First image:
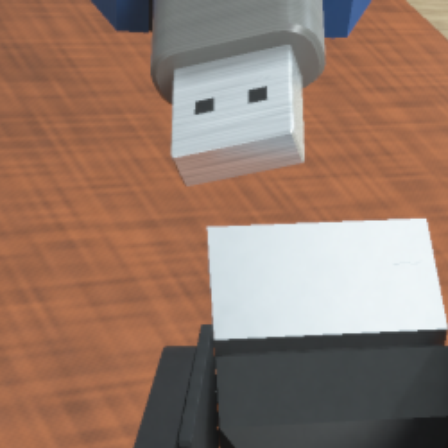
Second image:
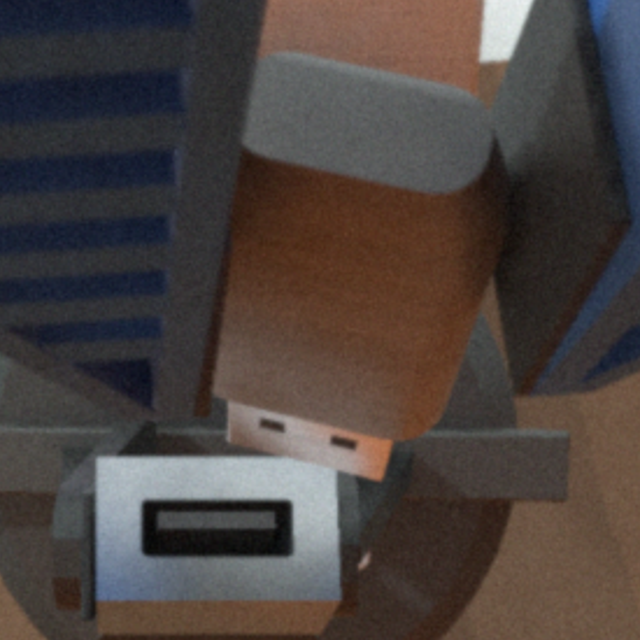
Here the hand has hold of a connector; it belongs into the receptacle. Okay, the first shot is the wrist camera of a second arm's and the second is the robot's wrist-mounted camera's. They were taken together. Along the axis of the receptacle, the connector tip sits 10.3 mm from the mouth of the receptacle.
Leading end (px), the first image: (238, 160)
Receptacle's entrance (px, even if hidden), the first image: (315, 269)
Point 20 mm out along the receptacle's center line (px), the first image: (297, 123)
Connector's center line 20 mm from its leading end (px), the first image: (237, 17)
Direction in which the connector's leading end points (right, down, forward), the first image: [0.04, 0.84, -0.54]
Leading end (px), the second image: (310, 436)
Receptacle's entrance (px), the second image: (217, 527)
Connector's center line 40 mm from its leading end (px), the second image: (357, 140)
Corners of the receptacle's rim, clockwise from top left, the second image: (141, 499), (292, 499), (294, 556), (141, 556)
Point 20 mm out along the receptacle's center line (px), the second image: (235, 447)
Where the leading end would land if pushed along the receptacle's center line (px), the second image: (295, 477)
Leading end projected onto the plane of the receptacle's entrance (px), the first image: (244, 239)
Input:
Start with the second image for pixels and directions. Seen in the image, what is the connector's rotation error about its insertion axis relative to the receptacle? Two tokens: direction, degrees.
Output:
clockwise 17
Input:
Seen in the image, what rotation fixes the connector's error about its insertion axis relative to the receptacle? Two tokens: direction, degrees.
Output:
anticlockwise 17
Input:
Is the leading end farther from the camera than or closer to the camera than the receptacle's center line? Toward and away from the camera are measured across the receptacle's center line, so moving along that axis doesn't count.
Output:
Farther
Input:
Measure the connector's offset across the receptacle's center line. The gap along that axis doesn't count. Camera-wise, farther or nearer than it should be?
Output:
Farther
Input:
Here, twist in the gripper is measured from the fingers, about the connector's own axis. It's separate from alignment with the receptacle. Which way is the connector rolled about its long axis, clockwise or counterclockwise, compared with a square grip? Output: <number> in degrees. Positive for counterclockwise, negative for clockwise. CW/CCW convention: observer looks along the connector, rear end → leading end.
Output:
-21
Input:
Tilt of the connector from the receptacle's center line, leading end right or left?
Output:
Right
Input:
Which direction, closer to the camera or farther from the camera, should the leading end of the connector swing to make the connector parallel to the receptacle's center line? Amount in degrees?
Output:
Farther, 2°
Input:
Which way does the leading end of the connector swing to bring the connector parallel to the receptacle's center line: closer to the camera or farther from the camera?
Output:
Farther
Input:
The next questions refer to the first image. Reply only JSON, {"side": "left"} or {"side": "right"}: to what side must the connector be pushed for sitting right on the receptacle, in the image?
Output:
{"side": "right"}
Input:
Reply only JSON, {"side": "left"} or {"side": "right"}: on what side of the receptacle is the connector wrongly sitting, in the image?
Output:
{"side": "left"}
